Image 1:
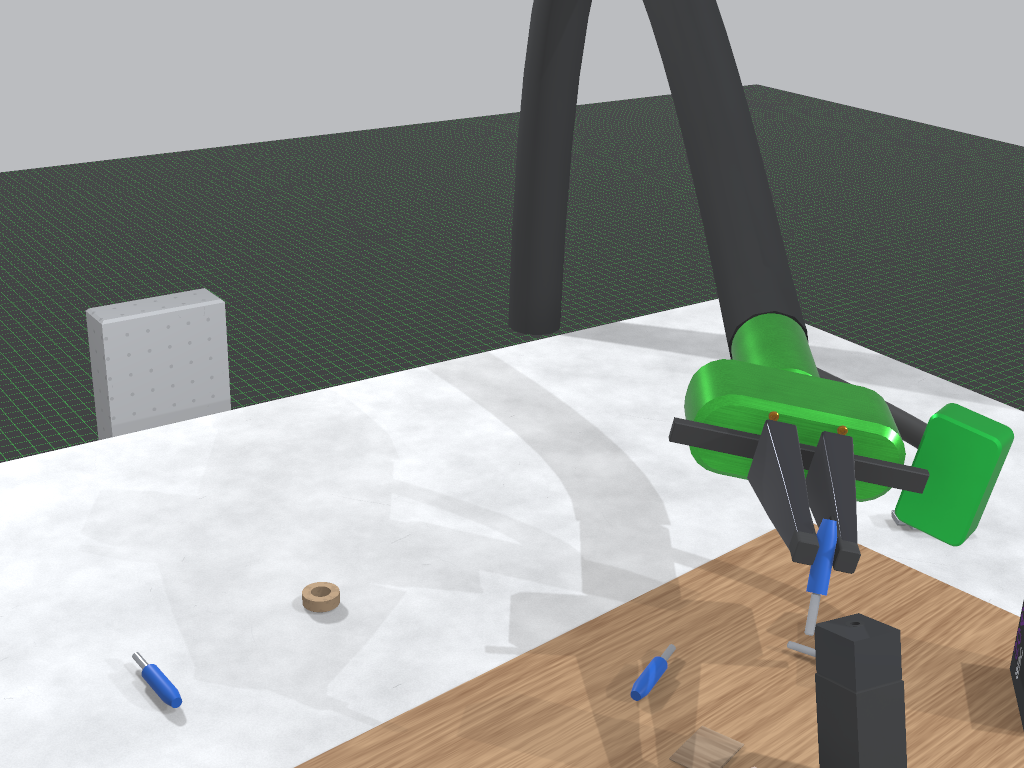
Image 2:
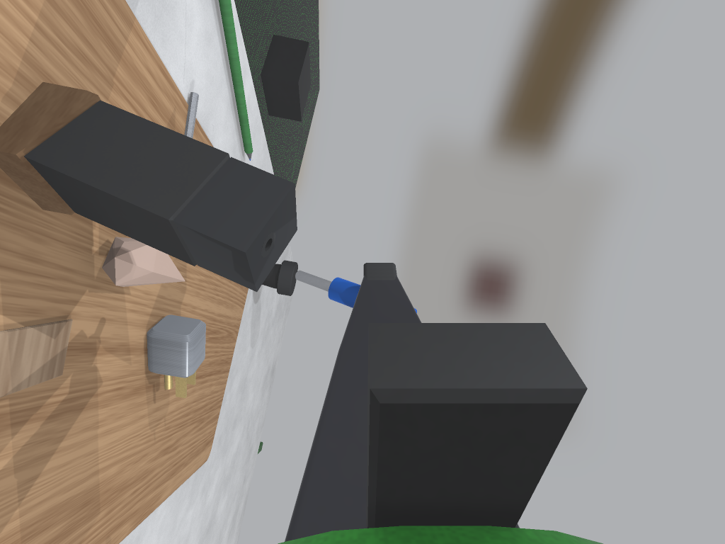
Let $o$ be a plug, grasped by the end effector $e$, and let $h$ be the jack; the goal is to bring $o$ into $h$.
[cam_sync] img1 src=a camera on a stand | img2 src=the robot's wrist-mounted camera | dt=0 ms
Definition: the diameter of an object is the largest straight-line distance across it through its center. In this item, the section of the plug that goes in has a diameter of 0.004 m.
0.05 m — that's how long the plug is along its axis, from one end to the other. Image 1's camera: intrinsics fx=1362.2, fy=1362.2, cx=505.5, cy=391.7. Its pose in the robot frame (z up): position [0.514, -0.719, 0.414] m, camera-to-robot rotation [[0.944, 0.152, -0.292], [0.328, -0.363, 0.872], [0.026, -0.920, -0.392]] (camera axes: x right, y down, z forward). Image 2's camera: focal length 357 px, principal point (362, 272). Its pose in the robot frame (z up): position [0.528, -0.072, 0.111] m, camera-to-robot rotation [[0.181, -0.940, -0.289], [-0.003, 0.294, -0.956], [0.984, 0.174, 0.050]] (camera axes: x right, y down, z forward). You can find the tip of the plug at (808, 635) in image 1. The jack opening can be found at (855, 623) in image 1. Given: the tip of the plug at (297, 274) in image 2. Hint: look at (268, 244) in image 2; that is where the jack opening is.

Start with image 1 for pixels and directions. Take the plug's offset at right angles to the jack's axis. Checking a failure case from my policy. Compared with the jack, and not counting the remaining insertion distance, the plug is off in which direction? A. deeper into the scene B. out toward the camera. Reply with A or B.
B
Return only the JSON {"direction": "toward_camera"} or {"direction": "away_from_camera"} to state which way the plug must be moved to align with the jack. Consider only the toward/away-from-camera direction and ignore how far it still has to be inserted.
{"direction": "away_from_camera"}
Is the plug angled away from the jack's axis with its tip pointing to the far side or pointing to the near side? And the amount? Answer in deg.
Near side, 18 degrees
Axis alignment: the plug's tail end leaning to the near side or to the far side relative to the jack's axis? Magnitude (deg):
Far side, 18 degrees
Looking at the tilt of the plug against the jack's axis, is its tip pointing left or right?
Left
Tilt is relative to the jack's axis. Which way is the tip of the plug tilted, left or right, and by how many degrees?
Left, 13 degrees
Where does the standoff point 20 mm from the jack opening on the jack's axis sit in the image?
(853, 580)
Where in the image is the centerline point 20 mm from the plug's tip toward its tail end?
(817, 588)
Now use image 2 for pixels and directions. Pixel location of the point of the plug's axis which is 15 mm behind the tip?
(328, 286)
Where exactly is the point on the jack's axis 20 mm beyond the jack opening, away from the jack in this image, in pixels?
(327, 270)
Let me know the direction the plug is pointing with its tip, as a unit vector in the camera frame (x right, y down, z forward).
[-0.86, -0.28, 0.43]
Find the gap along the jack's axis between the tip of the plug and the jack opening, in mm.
4.1 mm
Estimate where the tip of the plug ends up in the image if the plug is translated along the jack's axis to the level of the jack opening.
(288, 270)
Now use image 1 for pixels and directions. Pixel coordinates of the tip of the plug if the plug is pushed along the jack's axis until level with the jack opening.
(809, 644)
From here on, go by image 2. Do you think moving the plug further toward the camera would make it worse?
No
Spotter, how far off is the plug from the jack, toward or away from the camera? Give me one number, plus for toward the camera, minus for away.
-32.2 mm
